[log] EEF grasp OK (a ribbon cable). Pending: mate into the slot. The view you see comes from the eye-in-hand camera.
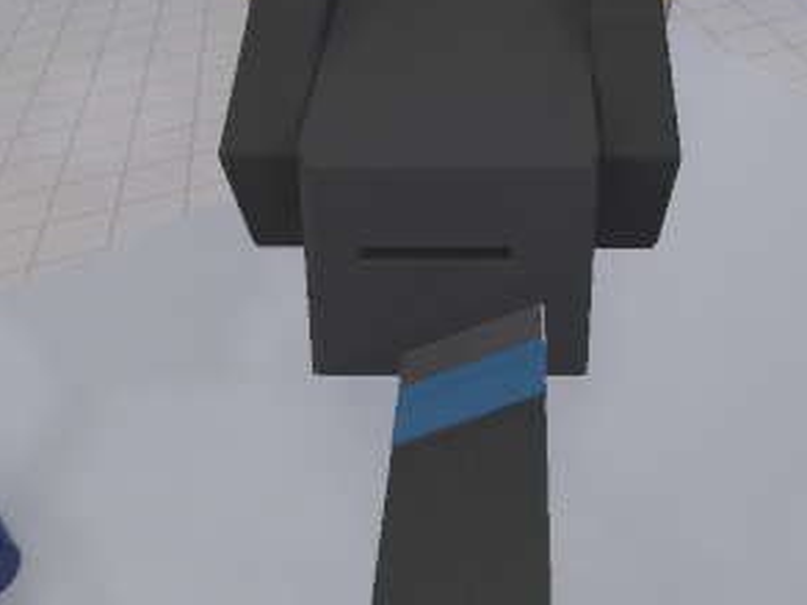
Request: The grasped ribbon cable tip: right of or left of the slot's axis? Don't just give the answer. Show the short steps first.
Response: Tip at (473, 332), slot at (435, 255)
Gap along the axis ≈ 7.7 mm
Pushed straight in, it lands at (475, 269)
Its miss has a component of 40.4 px right
Scale that way ≈ 9.67 px/mm
Offset = 40.4 / 9.67 = 4.2 mm
=> right
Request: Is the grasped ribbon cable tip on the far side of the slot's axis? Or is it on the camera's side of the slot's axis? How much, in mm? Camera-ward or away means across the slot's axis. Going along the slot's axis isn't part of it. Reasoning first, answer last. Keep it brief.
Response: Tip at (473, 332), slot at (435, 255)
Gap along the axis ≈ 7.7 mm
Pushed straight in, it lands at (475, 269)
Its miss has a component of 12.4 px away from the camera
Scale that way ≈ 7.54 px/mm
Offset = 12.4 / 7.54 = 1.6 mm
=> far side, 1.6 mm
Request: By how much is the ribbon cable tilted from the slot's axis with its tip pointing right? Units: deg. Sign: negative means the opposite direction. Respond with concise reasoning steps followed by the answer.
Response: Tip at (473, 332)
20 mm back along its center line: (461, 536)
If it were straight, that would be at (464, 546)
The difference has a component of 3.7 px left
At about 12.72 px/mm, that's 3.7 / 12.72 = 0.3 mm
Its tail end leans asin(0.3 / 20) = 1° that way, so its tip points right
=> 1
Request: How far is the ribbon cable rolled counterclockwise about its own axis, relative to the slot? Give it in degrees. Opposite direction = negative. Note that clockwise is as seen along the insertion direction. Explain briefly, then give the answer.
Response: Across its tip, its midline runs from (404, 357) to (542, 306)
Matched to the slot, that would run from (396, 331) to (549, 333)
So it's rolled about 26° counterclockwise
=> 26
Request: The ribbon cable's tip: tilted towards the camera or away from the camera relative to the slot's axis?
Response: away
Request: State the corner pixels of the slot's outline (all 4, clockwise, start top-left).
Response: (359, 249), (511, 249), (511, 262), (360, 261)
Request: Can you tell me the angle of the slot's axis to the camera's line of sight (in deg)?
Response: 45°
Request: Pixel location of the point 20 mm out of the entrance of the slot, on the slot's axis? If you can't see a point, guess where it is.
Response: (420, 437)
